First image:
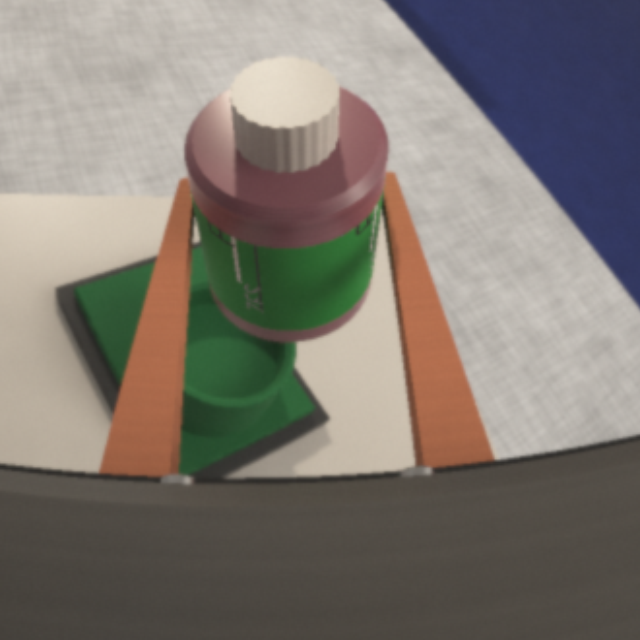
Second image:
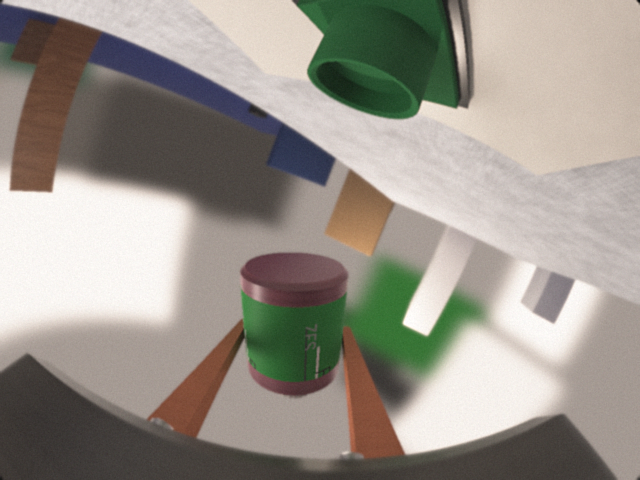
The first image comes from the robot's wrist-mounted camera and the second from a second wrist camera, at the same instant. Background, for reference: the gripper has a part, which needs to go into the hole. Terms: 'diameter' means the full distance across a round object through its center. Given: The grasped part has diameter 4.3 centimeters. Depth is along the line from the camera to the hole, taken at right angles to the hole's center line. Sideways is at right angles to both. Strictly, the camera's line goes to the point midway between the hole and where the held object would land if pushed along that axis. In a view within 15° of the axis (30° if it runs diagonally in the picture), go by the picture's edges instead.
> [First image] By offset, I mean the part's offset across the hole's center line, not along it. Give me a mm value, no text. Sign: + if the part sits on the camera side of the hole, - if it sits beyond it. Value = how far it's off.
22.5
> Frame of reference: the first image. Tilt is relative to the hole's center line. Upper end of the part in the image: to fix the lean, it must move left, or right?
right
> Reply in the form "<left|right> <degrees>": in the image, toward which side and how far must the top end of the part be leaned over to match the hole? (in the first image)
right 16
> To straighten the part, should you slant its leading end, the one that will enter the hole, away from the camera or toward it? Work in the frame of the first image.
toward
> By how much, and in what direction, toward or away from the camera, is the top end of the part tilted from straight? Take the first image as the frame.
7° toward the camera
